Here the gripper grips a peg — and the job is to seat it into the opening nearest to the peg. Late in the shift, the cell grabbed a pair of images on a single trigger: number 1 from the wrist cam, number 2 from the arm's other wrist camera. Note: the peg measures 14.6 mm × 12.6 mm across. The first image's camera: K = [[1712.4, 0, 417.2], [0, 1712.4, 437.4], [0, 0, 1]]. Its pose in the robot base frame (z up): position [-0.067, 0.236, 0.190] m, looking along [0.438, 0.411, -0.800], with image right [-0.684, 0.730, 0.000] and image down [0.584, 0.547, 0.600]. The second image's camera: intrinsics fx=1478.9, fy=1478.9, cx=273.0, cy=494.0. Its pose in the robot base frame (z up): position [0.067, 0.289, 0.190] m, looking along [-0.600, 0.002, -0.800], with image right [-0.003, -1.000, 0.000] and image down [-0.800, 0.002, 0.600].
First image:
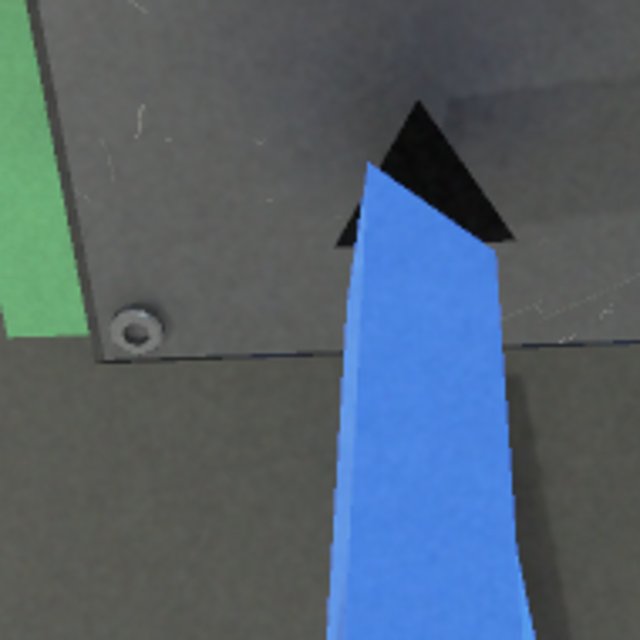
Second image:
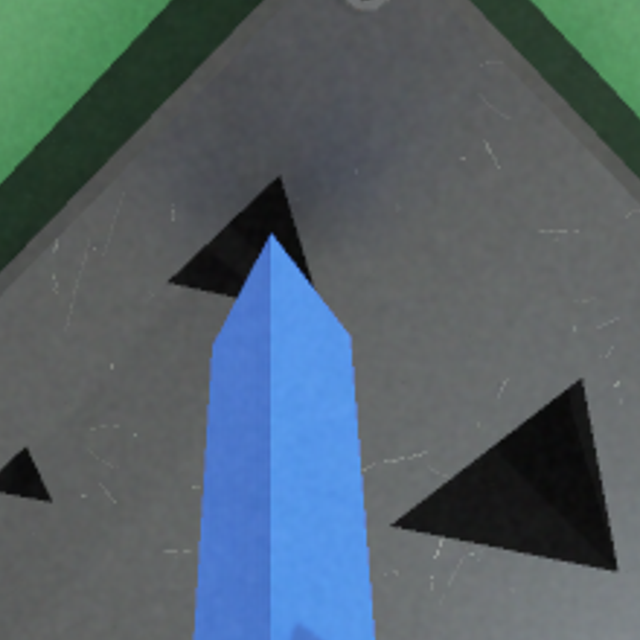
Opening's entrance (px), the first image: (422, 197)
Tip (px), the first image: (403, 239)
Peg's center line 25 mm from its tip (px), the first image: (401, 401)
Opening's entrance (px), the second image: (256, 259)
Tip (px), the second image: (277, 306)
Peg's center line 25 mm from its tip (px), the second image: (278, 445)
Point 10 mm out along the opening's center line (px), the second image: (255, 305)
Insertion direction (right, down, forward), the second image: [0.00, -0.60, 0.80]
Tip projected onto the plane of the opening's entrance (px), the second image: (277, 258)
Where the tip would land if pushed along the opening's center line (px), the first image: (404, 183)

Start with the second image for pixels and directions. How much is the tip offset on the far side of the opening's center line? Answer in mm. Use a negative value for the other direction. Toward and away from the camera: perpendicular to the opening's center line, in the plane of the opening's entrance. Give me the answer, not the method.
-0.1

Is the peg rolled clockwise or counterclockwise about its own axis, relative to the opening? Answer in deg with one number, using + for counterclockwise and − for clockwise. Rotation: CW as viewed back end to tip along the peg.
18.9

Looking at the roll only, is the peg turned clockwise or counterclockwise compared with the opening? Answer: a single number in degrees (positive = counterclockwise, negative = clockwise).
18.9

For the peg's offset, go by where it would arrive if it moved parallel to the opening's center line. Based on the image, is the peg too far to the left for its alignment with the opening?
No
